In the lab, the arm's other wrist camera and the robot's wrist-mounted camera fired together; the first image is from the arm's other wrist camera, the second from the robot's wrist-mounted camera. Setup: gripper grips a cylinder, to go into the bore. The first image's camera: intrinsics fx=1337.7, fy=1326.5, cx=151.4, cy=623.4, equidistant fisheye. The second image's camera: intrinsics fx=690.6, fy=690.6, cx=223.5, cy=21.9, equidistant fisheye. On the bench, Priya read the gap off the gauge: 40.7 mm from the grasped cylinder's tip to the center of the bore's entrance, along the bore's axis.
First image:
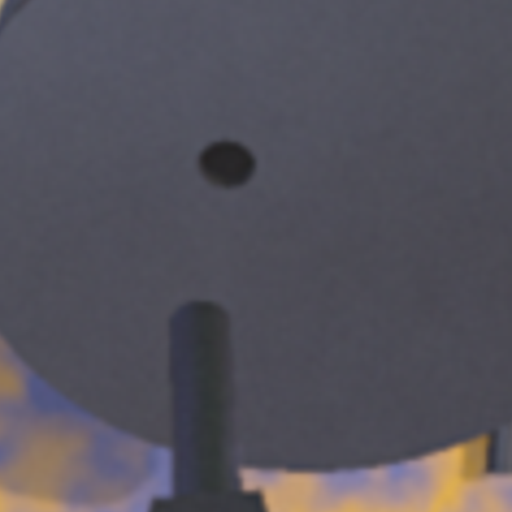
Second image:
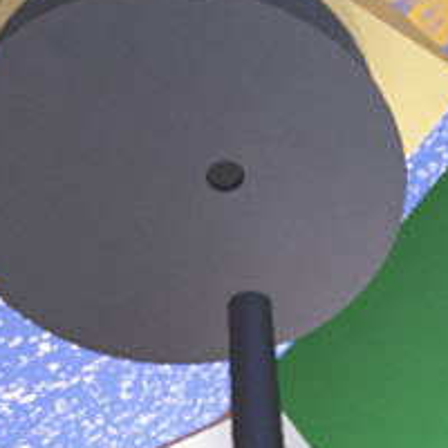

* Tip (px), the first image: (200,324)
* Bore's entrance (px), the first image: (226,164)
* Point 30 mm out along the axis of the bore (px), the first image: (215,287)
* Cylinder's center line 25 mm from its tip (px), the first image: (206,468)
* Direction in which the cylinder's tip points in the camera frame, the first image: [0.00, -0.80, 0.60]
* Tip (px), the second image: (249,305)
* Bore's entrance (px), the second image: (225,176)
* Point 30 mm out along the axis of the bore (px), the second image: (231,268)
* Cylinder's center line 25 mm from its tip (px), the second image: (257,430)
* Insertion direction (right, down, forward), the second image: [-0.03, -0.37, 0.93]
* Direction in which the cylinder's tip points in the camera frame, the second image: [-0.02, -0.46, 0.89]
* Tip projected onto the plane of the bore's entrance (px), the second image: (237,172)
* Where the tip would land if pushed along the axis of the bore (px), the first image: (218,150)
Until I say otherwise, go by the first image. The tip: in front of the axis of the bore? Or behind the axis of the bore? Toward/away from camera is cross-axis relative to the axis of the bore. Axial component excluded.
In front
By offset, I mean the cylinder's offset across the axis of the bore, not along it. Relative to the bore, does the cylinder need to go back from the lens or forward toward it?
Back from the lens, 2.4 mm.
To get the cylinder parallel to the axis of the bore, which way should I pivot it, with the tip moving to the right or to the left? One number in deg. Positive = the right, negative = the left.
5
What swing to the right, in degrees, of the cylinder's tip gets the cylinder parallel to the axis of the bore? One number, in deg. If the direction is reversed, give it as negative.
5
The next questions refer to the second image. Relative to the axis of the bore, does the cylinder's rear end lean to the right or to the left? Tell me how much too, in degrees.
Left, 1 degree
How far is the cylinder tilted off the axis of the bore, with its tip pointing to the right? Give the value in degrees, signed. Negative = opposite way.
1
